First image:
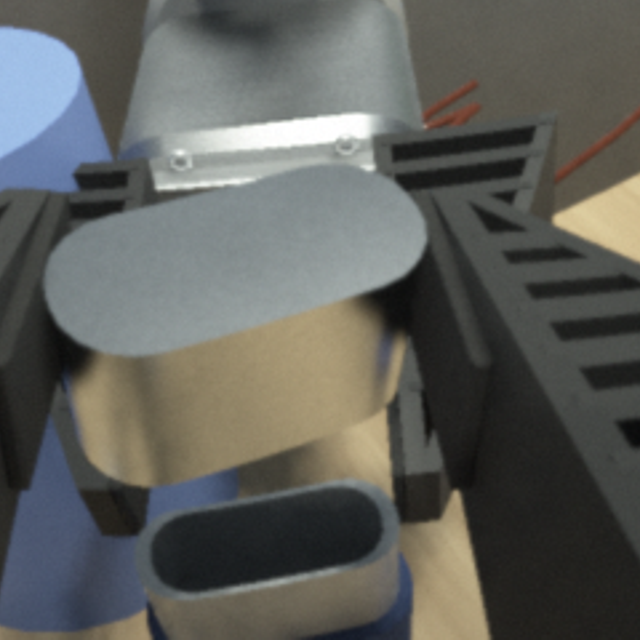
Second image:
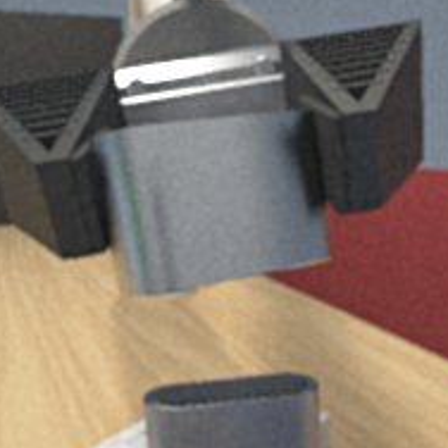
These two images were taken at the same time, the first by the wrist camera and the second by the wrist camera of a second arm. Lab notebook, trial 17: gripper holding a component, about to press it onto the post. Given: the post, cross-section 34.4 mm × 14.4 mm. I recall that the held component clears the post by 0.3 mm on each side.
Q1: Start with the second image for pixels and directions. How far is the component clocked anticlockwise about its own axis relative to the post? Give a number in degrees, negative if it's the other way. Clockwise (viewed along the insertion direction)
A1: +12

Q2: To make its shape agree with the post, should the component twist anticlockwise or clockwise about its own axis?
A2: clockwise

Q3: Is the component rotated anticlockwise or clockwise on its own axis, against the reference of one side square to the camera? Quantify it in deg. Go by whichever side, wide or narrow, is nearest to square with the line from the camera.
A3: 20 degrees anticlockwise

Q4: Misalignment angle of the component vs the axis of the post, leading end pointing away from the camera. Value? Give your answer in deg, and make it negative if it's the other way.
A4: -3

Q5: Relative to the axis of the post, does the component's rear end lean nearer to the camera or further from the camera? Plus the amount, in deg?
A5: 3 degrees further

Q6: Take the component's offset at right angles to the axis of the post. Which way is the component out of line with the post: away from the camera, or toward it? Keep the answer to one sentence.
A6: It is out of line toward the camera.

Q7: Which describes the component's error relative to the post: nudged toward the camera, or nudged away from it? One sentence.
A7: It's nudged toward the camera.

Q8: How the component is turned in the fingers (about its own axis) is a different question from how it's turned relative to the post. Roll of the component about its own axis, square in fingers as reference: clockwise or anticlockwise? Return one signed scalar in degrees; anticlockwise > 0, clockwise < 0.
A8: +21

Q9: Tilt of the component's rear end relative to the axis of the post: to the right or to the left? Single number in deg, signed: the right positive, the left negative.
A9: -7

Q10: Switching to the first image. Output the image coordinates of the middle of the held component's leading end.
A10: (239, 393)

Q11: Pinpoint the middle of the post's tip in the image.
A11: (266, 539)

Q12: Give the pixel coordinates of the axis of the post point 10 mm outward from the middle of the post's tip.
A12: (258, 502)

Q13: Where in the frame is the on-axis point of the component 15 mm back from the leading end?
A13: (239, 314)

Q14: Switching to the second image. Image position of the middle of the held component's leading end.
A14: (230, 274)

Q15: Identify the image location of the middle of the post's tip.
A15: (232, 389)

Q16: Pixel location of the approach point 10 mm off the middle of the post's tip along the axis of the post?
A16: (229, 340)

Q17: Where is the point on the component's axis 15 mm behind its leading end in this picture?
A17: (215, 188)

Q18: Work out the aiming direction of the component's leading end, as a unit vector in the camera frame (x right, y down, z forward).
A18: [0.16, 0.98, 0.16]

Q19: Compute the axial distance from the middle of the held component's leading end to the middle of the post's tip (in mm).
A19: 23.9

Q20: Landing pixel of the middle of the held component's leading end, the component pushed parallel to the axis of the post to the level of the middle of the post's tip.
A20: (236, 402)

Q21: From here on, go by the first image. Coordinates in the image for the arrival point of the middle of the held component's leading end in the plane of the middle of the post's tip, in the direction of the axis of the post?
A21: (260, 495)

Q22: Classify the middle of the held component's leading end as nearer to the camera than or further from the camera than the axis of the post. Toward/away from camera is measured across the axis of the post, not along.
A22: further

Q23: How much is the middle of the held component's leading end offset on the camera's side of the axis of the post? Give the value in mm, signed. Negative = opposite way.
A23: -7.2
